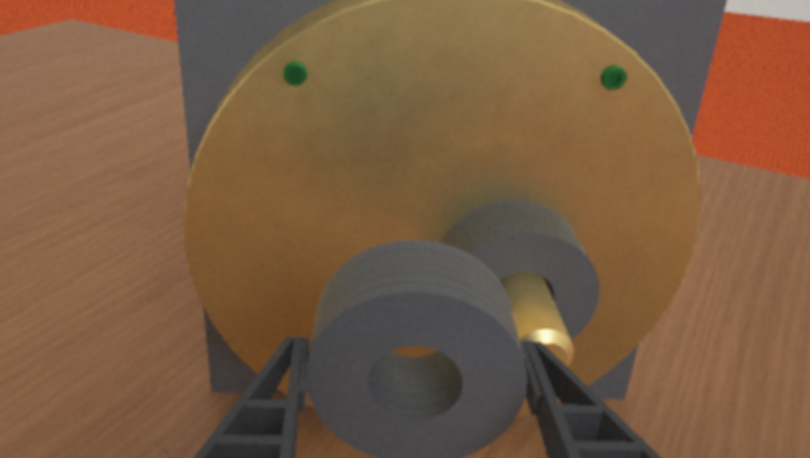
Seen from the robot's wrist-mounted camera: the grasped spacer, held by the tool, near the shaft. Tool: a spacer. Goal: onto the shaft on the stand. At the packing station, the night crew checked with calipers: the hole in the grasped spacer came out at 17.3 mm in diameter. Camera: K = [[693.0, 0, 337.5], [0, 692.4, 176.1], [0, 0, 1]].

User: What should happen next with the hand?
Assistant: Swing the spacer's tail end 3° right and 3° to the far side, pivoting on its leading end. Move the spacer 25 mm right and 26 mm to the far side. Then slide it straight on.
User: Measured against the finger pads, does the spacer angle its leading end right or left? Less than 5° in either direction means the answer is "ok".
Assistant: ok
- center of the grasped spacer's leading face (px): [413, 323]
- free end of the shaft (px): [543, 360]
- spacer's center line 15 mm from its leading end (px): [414, 372]
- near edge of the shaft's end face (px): [539, 342]
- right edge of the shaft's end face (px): [567, 355]
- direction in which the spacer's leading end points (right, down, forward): [0.08, -0.42, 0.90]
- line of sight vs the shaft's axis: 43°
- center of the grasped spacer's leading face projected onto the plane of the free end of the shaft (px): [409, 295]
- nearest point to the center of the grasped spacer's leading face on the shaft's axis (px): [554, 390]
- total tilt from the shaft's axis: 4°
